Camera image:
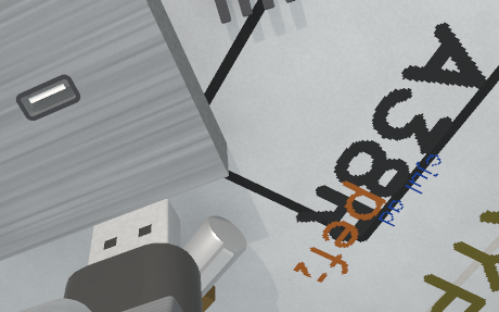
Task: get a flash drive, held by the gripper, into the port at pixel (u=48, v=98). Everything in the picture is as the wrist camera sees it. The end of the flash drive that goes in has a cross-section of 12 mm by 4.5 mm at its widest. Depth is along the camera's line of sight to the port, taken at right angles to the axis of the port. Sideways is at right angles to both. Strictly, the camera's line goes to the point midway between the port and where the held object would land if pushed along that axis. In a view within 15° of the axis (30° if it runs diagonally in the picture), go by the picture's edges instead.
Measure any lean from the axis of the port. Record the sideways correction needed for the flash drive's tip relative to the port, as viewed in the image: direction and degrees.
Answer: Right, 4.3°

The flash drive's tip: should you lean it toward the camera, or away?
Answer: away

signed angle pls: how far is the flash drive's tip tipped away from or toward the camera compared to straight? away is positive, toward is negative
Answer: -3.6°

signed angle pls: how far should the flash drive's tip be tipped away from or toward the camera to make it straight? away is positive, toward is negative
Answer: +3.6°

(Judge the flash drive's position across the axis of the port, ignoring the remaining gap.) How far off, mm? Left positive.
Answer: -22.5 mm

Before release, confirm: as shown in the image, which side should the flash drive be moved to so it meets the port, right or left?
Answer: Left

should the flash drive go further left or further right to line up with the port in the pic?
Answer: further left

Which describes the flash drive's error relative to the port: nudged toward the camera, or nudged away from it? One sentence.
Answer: It's nudged toward the camera.
